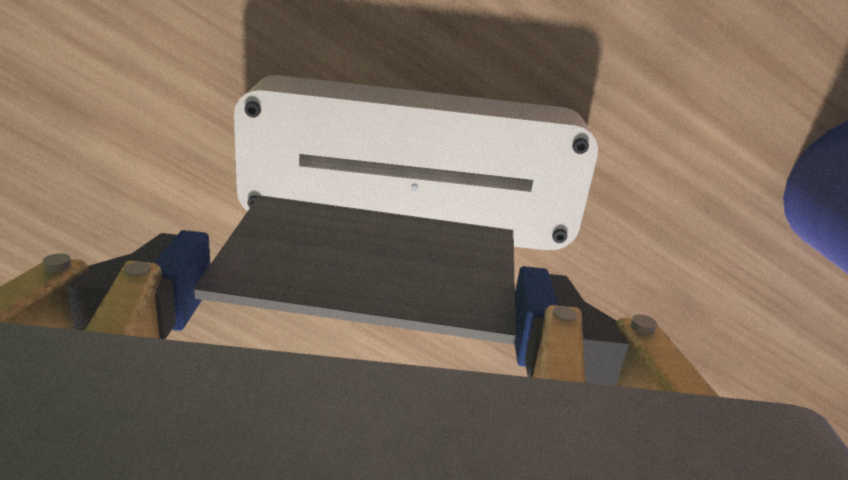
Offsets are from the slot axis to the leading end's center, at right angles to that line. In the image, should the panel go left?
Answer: No

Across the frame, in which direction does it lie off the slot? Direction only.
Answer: left

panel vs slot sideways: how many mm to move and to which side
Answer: 6 mm, right

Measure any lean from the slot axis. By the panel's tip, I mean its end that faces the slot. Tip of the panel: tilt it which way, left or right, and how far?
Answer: 3° to the left

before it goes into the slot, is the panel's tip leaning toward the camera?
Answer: yes

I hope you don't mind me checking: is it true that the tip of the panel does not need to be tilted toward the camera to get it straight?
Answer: Yes

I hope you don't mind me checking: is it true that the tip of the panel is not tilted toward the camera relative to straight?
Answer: No

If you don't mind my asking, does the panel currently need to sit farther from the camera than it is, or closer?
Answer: closer
